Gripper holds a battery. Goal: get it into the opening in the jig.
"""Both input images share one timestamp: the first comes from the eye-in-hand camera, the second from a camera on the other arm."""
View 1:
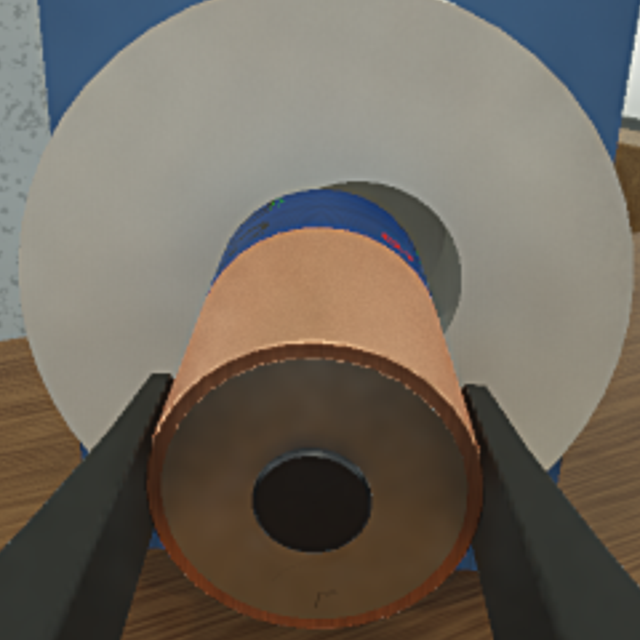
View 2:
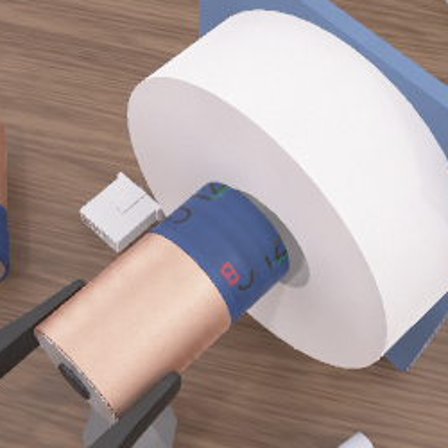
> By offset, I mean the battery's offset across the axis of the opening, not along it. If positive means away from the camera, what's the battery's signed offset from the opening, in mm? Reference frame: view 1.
+0.8 mm
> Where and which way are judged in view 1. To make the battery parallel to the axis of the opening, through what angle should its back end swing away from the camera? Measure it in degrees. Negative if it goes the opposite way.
+1
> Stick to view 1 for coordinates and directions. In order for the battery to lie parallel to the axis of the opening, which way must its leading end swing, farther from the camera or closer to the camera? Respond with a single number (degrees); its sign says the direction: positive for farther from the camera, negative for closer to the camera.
-1
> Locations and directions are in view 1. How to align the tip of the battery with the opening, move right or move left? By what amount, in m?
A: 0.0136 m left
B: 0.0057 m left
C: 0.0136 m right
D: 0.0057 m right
D
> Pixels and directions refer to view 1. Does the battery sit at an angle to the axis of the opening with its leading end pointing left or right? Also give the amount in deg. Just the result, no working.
left, 1°
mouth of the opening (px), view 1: (355,285)
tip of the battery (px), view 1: (319,291)
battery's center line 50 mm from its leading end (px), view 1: (313,443)
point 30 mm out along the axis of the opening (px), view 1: (354,362)
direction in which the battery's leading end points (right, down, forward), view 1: [0.09, -0.42, 0.90]
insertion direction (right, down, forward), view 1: [0.12, -0.42, 0.90]
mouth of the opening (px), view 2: (263,239)
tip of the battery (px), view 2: (245,229)
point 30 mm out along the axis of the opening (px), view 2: (182,309)
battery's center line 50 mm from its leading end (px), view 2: (108,350)
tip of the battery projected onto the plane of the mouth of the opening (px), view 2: (248,227)
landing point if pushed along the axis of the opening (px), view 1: (319,288)
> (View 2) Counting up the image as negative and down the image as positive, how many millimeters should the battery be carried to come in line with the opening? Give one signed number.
+5.1 mm
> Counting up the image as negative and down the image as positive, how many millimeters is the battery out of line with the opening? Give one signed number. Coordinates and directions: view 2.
-5.1 mm
